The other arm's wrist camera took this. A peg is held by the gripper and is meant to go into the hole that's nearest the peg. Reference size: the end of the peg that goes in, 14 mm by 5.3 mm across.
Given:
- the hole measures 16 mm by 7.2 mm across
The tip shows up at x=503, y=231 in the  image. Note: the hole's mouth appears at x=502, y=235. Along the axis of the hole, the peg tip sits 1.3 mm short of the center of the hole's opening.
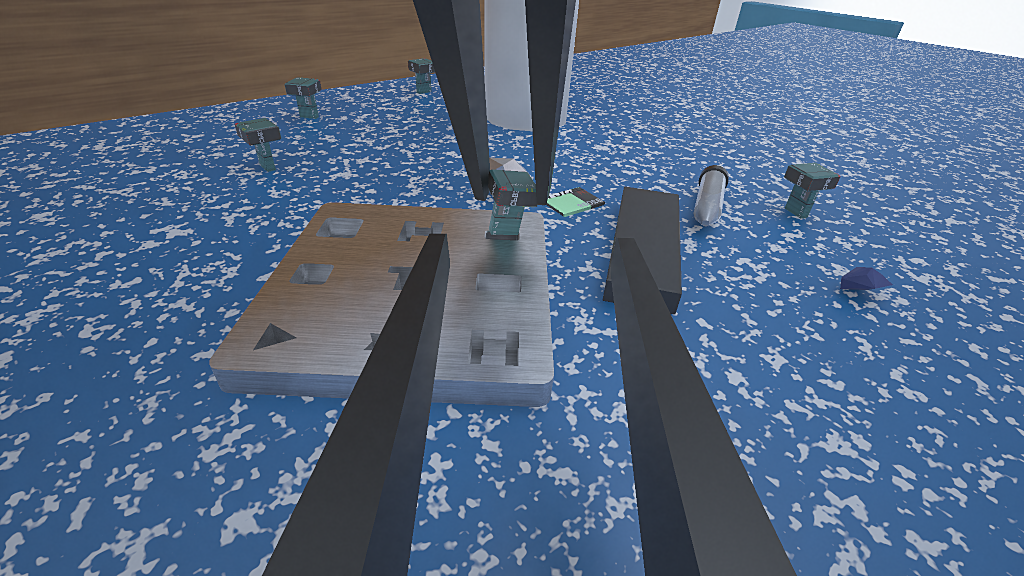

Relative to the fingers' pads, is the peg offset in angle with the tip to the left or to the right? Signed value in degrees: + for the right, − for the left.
-13

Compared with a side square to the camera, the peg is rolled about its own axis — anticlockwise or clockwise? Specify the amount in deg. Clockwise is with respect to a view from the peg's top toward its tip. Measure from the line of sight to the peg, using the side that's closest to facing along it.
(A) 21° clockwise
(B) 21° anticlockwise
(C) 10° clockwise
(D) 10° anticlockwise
B

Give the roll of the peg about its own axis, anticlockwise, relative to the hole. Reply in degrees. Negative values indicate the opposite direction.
17

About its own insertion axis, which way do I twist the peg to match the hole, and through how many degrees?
Clockwise, through 17 degrees.

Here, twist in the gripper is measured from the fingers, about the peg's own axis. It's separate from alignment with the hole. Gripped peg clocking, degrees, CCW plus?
+29°

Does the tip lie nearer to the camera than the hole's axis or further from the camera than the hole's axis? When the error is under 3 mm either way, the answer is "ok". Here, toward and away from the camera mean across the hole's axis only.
ok

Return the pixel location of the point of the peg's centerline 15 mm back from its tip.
x=509, y=205

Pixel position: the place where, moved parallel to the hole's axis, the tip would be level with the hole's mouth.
x=503, y=234
